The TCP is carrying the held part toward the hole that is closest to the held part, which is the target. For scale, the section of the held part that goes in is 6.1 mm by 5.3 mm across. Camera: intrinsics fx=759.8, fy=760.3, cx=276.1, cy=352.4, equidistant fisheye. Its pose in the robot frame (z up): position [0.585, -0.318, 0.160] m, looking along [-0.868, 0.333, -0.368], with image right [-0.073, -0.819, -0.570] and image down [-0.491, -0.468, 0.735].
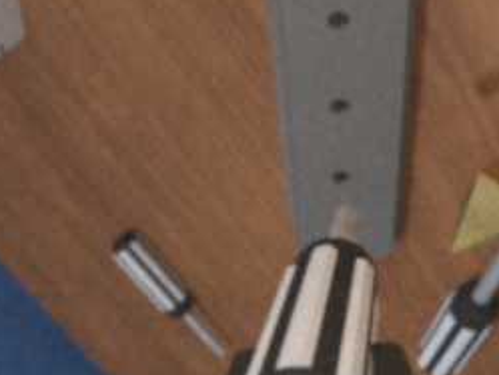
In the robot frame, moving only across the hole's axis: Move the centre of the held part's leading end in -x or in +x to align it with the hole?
-x
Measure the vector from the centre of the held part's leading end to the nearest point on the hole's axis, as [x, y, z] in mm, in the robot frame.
[-2.8, -0.1, -0.1]
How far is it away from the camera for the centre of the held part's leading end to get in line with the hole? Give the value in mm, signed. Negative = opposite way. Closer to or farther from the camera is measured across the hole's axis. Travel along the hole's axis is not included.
3
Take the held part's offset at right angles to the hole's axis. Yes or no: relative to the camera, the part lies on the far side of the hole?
No
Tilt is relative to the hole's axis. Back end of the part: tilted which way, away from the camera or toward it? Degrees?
Toward the camera, 32°
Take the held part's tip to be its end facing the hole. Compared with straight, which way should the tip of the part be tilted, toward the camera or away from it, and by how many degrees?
Toward the camera, 32°
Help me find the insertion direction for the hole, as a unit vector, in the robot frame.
[0.00, 0.57, -0.82]
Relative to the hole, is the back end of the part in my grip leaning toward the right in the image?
No
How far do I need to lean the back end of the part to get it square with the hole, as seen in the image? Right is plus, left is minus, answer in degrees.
5°
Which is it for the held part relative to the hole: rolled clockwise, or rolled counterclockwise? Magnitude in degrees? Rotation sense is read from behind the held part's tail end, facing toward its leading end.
Unclear from this view: somewhere between 15° clockwise and 16° counterclockwise. A closer look or another angle would help.
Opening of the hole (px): (340, 106)
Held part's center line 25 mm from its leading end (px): (340, 251)
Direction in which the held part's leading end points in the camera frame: [0.16, -0.48, 0.86]
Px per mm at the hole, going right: 3.5
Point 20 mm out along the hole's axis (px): (343, 155)
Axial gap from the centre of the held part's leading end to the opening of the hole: 44 mm
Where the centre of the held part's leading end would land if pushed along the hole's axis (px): (339, 99)
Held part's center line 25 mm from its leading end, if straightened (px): (353, 298)
